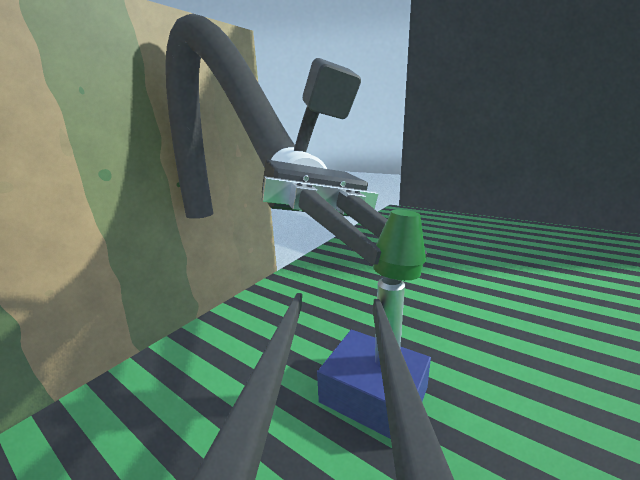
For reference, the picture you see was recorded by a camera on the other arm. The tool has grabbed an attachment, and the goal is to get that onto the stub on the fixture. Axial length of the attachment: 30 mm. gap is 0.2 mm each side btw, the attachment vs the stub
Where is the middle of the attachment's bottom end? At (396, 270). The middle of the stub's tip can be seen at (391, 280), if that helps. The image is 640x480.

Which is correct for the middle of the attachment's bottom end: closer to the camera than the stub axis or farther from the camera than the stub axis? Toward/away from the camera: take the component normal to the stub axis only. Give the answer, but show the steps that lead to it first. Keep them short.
Lower end at (396, 270), stub at (391, 280)
Gap along the axis ≈ 4.9 mm
Pushed straight on, it lands at (395, 279)
Its miss has a component of 1.8 px farther from the camera
Scale that way ≈ 0.93 px/mm
Offset = 1.8 / 0.93 = 1.9 mm
Answer: Farther

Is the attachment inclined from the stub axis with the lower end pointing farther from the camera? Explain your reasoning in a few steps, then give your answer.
If it were straight, the attachment would be seen about 63° from end-on
It's seen about 67° from end-on
Its upper end leans 67 - 63 = 4° farther from the camera, so its lower end points closer to the camera
Answer: No

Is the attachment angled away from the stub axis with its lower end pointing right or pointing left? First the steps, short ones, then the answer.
Lower end at (396, 270)
30 mm back along its center line: (405, 213)
If it were straight, that would be at (399, 214)
The difference has a component of 5.6 px right
At about 2.17 px/mm, that's 5.6 / 2.17 = 2.6 mm
Its upper end leans asin(2.6 / 30) = 5° that way, so its lower end points left
Answer: Left
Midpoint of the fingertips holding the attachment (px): (401, 259)
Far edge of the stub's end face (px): (391, 275)
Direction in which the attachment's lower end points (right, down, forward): [-0.06, 0.95, 0.32]
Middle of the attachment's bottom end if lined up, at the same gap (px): (391, 271)
